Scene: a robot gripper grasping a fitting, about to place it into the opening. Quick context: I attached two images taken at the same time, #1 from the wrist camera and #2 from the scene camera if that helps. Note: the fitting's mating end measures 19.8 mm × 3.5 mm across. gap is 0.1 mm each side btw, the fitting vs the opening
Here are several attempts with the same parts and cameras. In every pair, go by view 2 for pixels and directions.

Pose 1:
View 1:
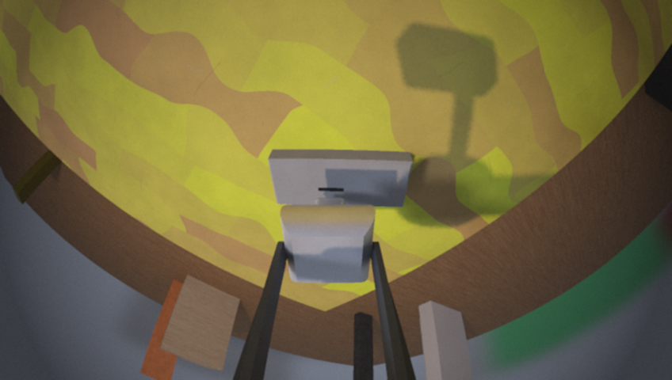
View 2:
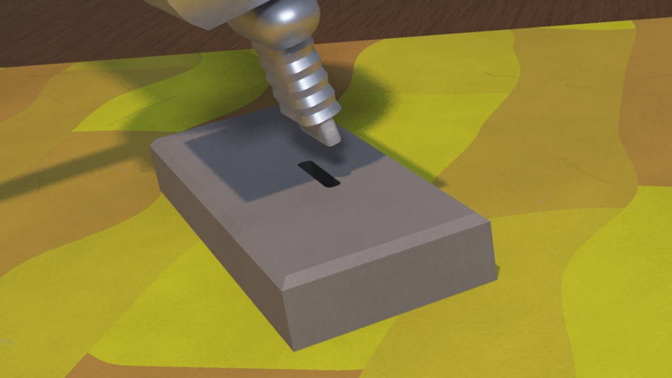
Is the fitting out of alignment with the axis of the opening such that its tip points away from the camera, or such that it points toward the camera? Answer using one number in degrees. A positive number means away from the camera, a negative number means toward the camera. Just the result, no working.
2
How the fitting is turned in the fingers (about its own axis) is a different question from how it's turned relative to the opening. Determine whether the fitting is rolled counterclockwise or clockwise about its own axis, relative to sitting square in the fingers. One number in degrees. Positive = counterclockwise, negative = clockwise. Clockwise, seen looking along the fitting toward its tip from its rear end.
0
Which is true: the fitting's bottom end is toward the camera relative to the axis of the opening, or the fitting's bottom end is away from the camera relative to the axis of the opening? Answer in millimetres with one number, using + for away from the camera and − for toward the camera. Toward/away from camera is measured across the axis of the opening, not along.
0.7
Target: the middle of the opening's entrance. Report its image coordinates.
(318, 173)

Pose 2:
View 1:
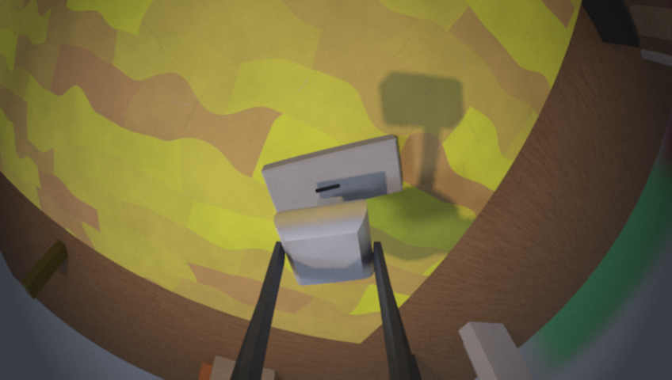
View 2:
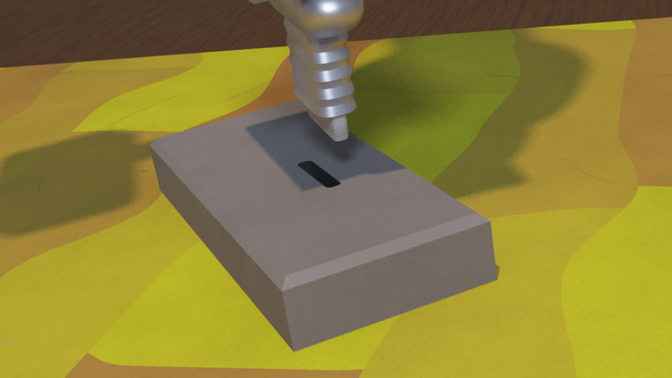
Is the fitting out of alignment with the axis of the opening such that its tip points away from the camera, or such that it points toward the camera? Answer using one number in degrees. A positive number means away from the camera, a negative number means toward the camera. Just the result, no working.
5
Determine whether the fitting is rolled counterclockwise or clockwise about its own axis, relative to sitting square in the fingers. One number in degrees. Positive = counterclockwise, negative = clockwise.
10
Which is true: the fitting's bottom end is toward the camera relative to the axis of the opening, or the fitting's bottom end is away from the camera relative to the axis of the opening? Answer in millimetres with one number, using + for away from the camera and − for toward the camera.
1.4
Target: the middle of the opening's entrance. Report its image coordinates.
(318, 173)

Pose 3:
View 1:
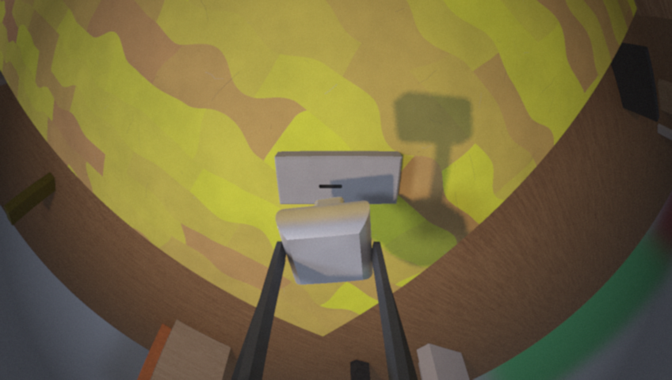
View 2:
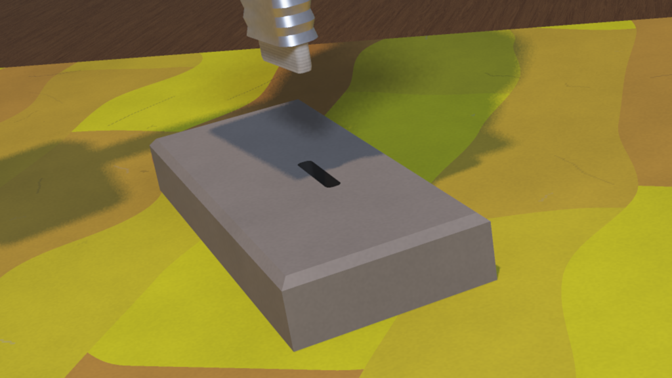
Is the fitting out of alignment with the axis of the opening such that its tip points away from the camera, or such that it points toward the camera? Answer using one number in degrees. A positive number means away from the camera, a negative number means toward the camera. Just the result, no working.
0
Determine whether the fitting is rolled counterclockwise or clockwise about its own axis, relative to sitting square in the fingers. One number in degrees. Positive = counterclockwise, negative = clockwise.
7
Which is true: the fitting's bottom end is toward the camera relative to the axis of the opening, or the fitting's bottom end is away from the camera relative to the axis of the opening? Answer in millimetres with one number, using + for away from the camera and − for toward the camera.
-0.7
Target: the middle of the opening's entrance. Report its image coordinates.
(318, 173)

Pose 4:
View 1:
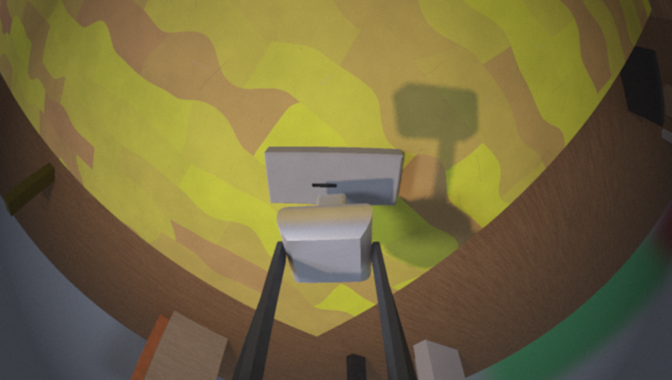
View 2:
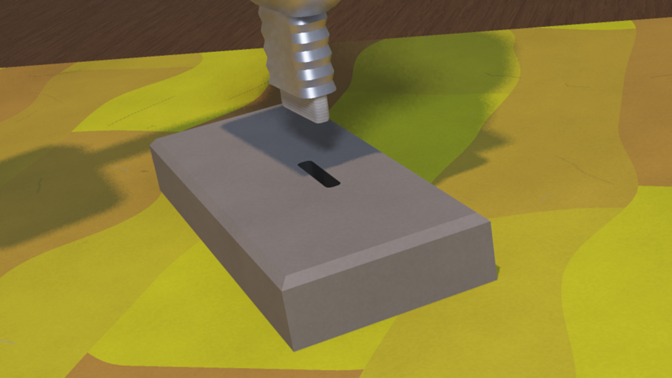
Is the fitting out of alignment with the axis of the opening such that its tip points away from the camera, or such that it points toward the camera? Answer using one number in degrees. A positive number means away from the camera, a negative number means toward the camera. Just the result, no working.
0
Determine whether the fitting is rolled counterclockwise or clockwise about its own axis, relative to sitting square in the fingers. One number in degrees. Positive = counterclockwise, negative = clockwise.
4
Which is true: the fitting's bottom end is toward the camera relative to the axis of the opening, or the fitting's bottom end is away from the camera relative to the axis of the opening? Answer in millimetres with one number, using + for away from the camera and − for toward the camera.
6.5
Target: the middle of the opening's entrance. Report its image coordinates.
(318, 173)

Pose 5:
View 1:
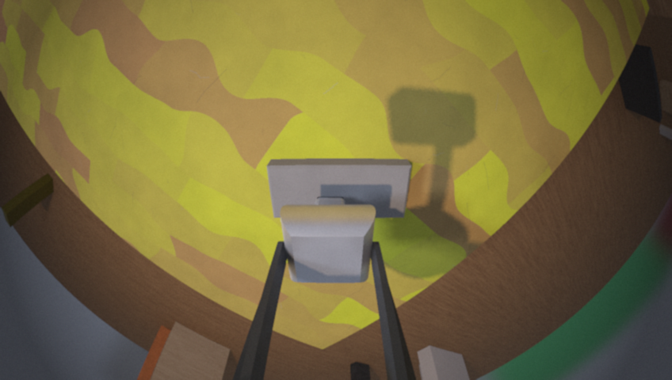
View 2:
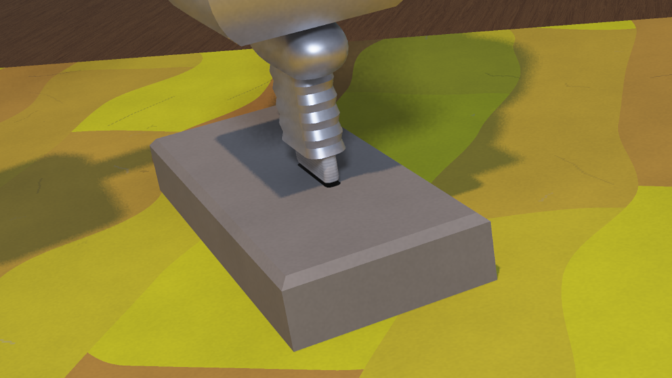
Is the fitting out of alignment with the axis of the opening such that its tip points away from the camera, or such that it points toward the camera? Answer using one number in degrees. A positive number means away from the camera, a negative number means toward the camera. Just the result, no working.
0
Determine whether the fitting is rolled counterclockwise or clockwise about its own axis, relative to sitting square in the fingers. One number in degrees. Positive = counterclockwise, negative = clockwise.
0
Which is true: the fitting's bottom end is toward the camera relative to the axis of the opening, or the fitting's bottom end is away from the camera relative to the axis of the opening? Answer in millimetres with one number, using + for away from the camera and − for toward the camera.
0.0
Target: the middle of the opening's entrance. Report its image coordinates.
(318, 173)
